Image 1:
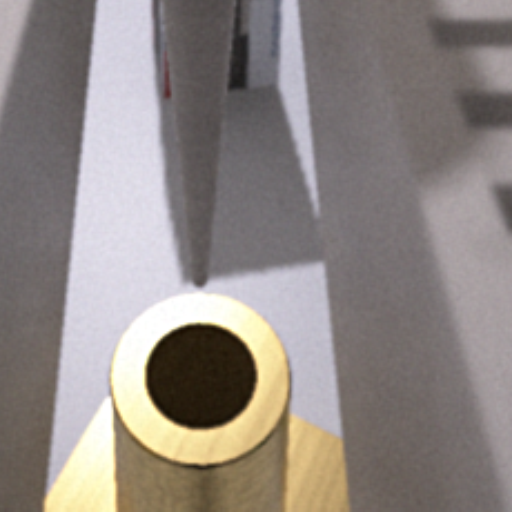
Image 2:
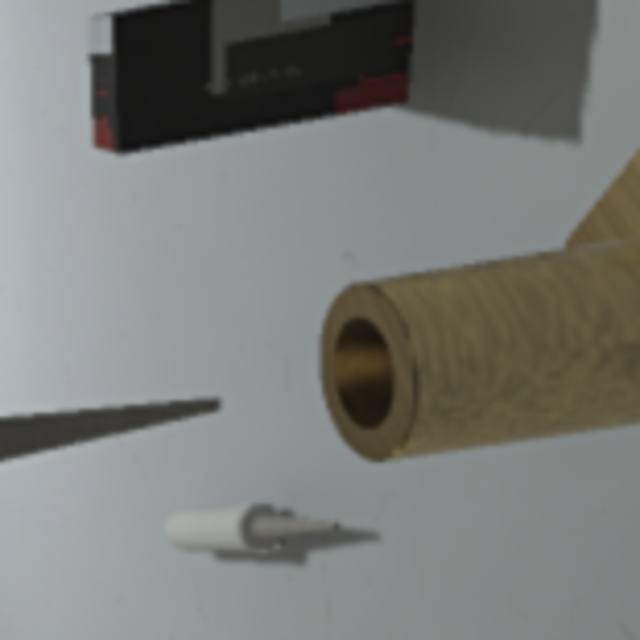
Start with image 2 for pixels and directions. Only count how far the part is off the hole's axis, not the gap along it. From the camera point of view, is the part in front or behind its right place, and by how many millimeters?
In front, 1.5 mm
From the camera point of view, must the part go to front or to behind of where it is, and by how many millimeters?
To behind, 1.5 mm
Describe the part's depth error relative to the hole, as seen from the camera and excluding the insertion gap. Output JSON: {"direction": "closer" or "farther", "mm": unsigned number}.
{"direction": "closer", "mm": 1.5}
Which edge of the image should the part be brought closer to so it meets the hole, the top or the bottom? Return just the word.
top
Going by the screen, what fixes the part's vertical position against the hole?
Bring it higher
